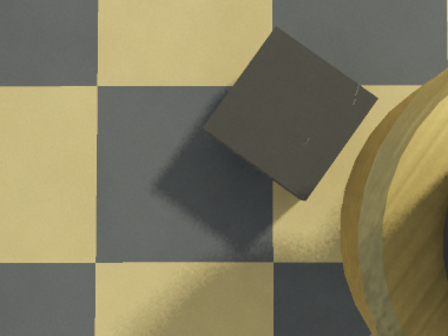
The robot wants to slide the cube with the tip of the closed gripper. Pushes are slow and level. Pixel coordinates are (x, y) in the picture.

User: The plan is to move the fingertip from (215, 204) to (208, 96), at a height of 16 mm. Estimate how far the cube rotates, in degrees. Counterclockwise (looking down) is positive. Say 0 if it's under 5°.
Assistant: -33
